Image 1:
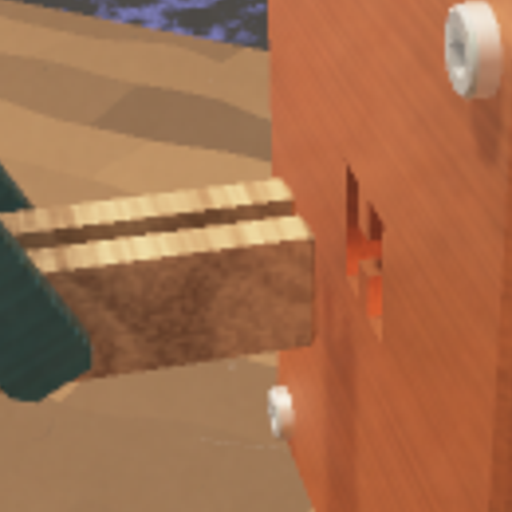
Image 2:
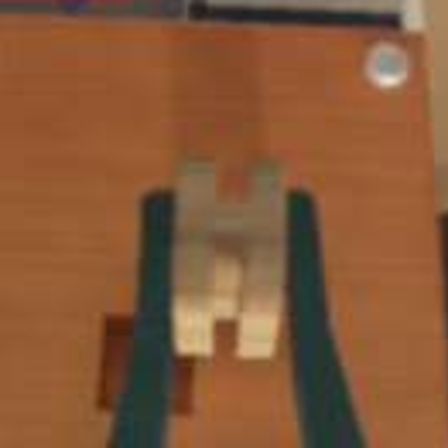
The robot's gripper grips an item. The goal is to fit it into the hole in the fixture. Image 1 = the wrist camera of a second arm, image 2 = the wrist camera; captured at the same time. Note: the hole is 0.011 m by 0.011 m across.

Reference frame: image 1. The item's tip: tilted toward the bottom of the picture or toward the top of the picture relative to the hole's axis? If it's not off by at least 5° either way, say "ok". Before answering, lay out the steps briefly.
Tip at [302, 260]
10 mm back along its center line: [188, 276]
If it were straight, that would be at [188, 276]
The difference has a component of 0.2 px toward the bottom of the picture
At about 11.74 px/mm, that's 0.2 / 11.74 = 0.0 mm
Its rear end leans asin(0.0 / 10) = 0° that way
=> ok
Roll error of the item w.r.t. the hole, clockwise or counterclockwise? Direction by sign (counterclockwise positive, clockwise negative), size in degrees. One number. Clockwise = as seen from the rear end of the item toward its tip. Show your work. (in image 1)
Across its tip, its midline runs from [301, 212] to [303, 306]
Matched to the hole, that would run from [301, 212] to [303, 306]
So it's rolled about 0°
=> 0
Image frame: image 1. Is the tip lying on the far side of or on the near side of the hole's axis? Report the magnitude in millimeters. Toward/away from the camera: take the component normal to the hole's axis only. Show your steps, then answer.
Tip at [302, 260], hole at [363, 251]
Gap along the axis ≈ 2.9 mm
Pushed straight in, it lands at [335, 256]
Its miss has a component of 28.1 px to the far side
Scale that way ≈ 2.7 px/mm
Offset = 28.1 / 2.7 = 10.4 mm
=> Far side, 10.4 mm
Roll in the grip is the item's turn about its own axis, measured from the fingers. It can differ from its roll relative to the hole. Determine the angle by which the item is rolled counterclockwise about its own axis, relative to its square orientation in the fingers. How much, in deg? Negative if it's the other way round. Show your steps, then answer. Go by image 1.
Across its tip, its midline runs from [301, 212] to [303, 306]
Square in the fingers, that would run from [301, 211] to [304, 308]
So it's rolled about 3° clockwise
=> -3
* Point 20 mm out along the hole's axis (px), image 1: [115, 284]
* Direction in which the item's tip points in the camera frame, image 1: [0.96, -0.14, 0.23]
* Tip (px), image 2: [226, 304]
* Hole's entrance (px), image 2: [147, 359]
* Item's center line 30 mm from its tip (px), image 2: [230, 224]
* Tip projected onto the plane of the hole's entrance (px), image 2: [225, 311]
